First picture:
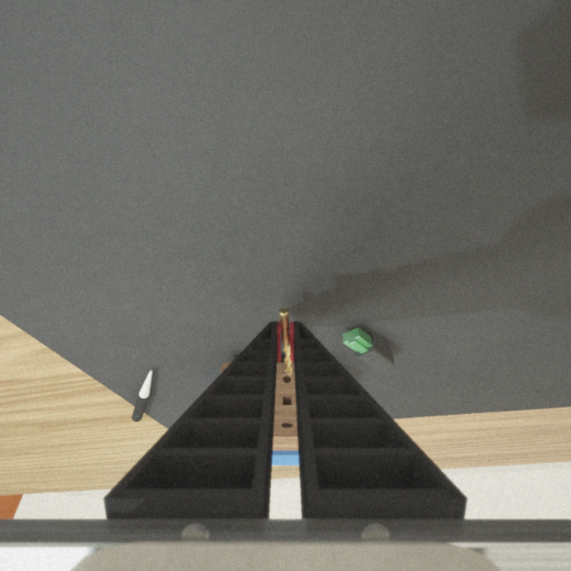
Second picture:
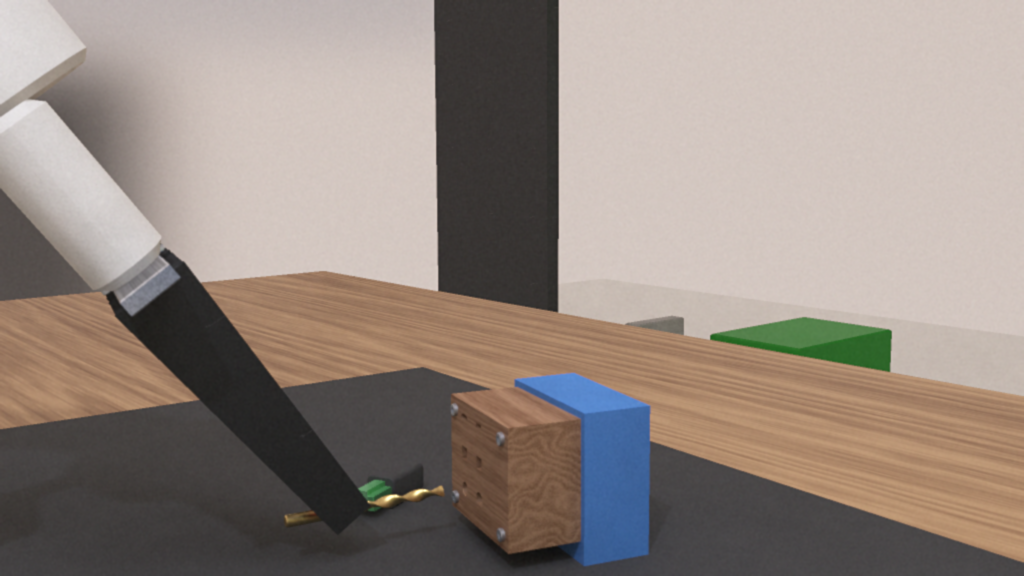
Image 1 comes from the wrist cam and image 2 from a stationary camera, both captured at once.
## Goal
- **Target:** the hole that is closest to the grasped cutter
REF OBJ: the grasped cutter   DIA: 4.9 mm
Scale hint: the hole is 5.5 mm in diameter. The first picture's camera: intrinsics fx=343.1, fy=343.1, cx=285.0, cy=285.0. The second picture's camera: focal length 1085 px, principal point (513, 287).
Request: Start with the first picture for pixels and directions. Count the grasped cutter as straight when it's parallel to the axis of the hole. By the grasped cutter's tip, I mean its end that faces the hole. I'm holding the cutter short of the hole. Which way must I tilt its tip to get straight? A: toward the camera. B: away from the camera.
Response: B
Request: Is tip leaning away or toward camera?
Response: toward
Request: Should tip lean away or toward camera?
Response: away
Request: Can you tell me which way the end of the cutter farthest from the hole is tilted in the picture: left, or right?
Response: Left
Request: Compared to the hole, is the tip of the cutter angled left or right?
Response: Right.
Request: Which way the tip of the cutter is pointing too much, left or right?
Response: It points too much to the right.
